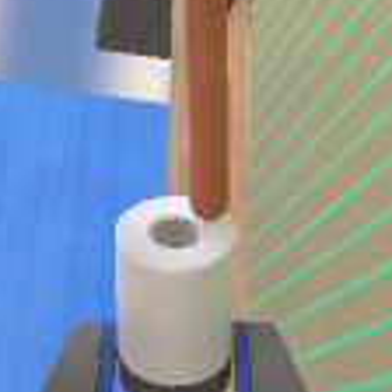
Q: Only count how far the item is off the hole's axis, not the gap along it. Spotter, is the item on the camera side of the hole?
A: No
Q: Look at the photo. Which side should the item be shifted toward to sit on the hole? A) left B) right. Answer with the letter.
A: A
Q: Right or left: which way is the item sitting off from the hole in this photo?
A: right
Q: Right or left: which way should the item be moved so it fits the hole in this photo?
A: left
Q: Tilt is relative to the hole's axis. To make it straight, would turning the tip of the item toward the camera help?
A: No
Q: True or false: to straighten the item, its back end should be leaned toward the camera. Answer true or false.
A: true
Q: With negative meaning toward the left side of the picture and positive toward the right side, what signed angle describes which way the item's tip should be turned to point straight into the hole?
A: -2.4°
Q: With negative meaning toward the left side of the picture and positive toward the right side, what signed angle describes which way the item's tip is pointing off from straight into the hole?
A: +2.4°
